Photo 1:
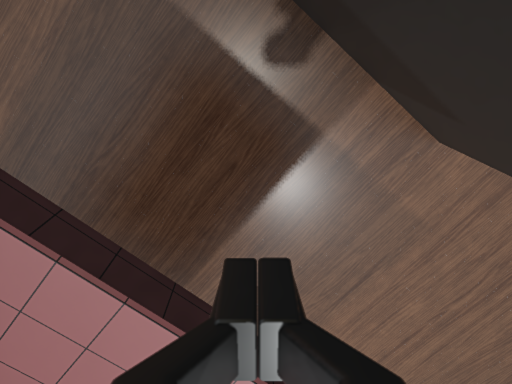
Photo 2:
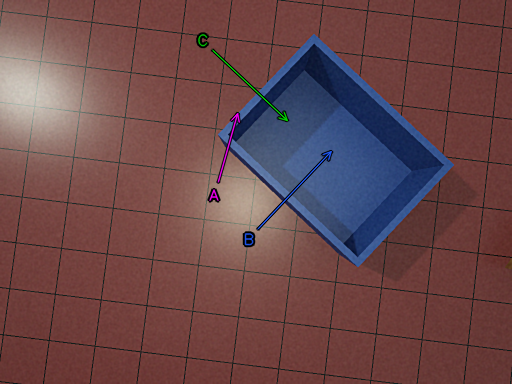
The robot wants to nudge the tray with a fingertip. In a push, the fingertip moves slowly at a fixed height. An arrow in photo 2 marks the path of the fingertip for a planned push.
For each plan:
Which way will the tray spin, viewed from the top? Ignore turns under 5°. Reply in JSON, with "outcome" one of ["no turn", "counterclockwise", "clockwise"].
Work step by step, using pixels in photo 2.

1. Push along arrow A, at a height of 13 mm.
Center of mass: (326, 155)
Path: (218, 182) to (237, 113)
Looking along the push, its line passes 63 mm left of the center of mass.
Pushing on the left turns it clockwise.
Answer: {"outcome": "clockwise"}
